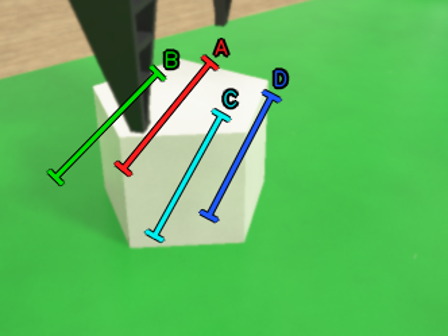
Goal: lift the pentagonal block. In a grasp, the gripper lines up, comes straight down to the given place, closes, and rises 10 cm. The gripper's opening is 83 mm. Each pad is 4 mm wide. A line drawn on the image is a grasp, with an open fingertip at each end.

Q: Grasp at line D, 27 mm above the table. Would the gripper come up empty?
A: No
